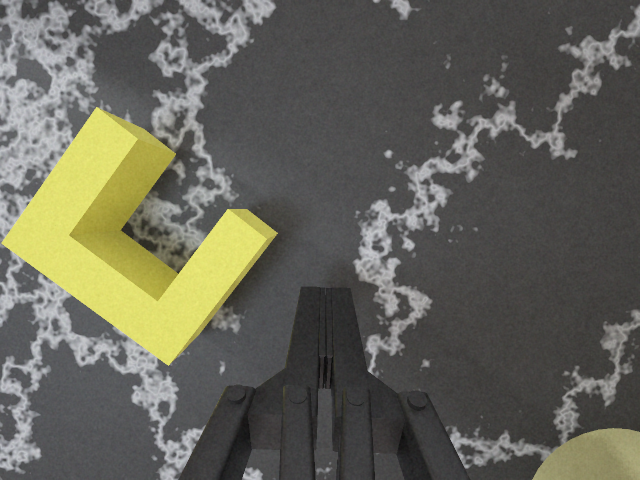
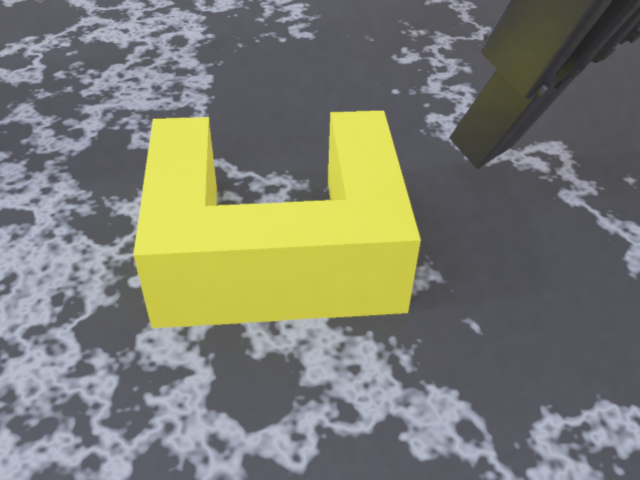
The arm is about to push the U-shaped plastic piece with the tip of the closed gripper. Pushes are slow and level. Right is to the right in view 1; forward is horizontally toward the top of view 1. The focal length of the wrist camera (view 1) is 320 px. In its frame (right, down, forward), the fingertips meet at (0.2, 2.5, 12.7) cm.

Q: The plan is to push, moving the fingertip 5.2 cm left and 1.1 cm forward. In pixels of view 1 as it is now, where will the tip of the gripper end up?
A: (192, 274)

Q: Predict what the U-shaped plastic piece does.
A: It slides along with almost no turn.

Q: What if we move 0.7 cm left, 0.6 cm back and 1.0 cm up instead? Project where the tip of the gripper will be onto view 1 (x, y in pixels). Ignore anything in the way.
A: (305, 326)

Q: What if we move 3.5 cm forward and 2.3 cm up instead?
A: (326, 215)
